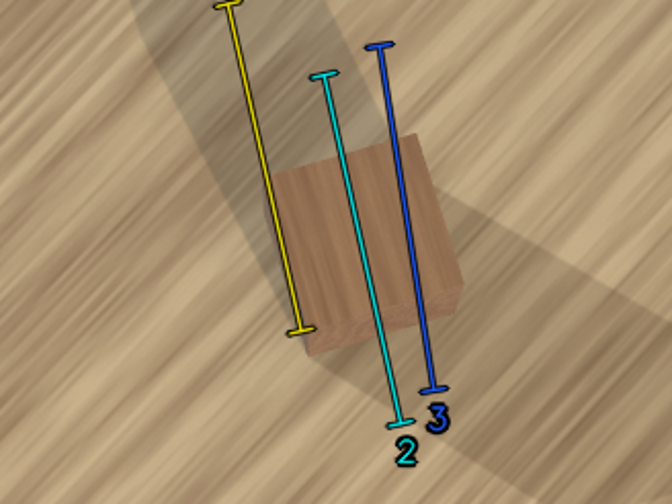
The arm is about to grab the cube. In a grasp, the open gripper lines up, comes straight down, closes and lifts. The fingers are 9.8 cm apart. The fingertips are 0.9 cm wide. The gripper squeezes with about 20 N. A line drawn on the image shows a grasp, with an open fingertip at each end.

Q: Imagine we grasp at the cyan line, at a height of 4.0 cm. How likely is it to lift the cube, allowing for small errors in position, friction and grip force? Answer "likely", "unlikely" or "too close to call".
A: likely
